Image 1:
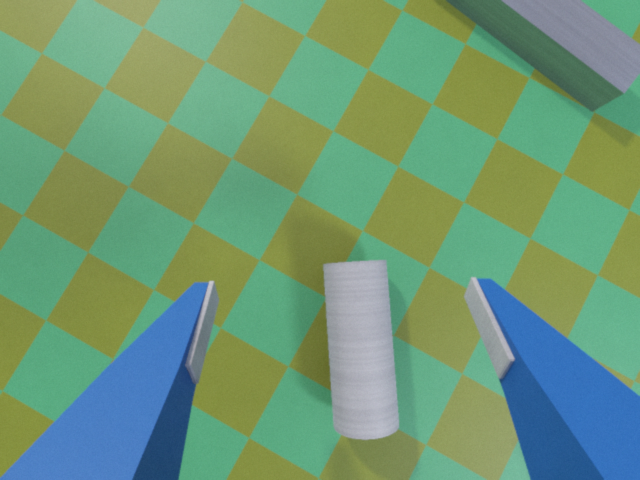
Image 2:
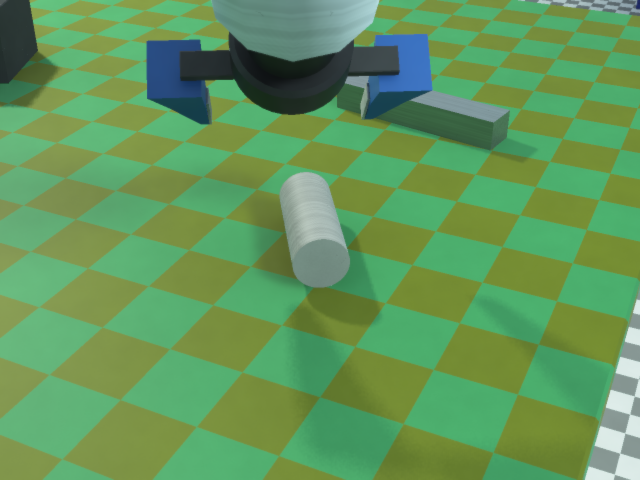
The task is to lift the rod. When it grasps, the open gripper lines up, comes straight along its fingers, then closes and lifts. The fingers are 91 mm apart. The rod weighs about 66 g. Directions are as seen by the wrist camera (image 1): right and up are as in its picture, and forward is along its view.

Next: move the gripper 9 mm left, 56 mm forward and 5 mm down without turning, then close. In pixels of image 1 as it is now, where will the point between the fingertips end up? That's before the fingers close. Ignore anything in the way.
(319, 284)

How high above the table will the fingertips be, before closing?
23 mm

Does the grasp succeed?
Yes.

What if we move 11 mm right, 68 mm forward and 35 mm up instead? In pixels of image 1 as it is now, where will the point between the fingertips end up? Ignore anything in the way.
(355, 208)

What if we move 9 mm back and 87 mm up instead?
(344, 34)
